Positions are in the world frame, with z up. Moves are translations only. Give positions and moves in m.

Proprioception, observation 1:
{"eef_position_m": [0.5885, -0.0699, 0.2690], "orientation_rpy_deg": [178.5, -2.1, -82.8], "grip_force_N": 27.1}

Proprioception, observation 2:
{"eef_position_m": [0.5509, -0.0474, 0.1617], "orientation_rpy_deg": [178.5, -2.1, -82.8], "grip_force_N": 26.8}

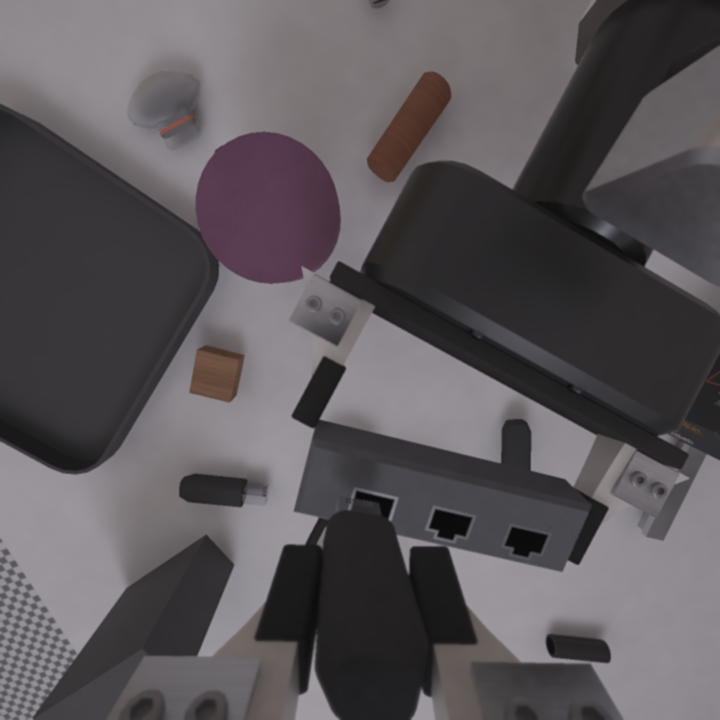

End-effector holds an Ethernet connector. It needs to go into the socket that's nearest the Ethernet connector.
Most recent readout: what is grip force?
26.8 N

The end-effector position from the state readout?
[0.5509, -0.0474, 0.1617]
